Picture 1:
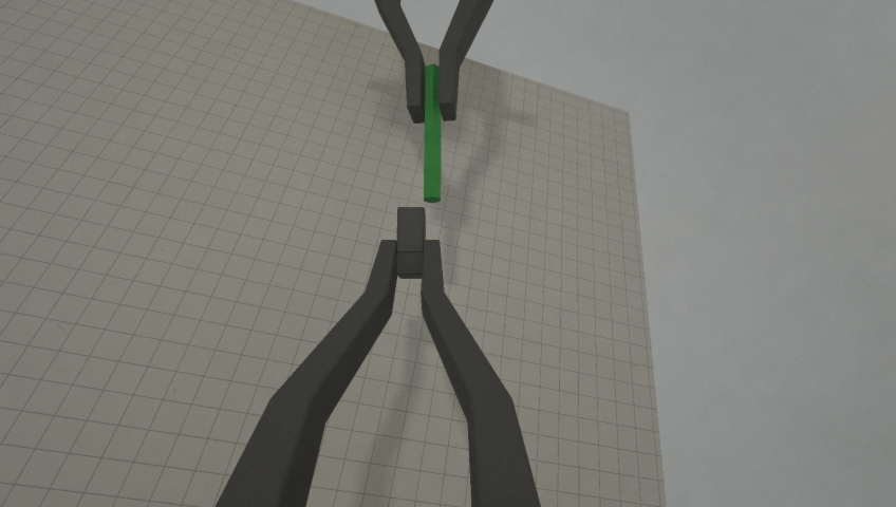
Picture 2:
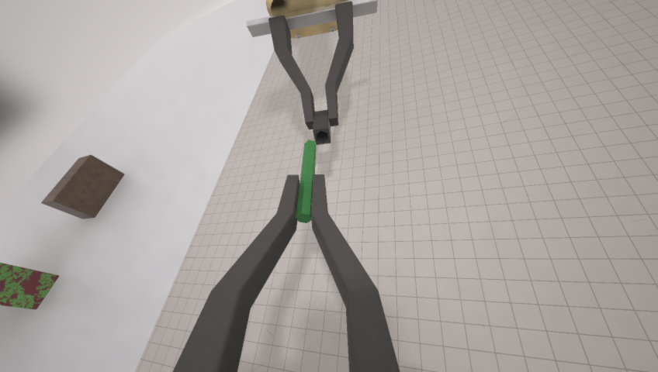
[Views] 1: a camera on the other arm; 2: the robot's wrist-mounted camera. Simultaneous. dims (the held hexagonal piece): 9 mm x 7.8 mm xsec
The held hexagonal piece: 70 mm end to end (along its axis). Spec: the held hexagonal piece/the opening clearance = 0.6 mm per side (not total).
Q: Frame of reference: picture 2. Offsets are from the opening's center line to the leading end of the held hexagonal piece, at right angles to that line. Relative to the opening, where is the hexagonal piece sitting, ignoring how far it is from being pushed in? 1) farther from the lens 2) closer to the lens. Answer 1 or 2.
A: 1

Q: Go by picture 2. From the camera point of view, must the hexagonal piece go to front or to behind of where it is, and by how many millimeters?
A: To front, 3 mm

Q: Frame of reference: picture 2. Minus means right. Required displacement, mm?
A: -8 mm
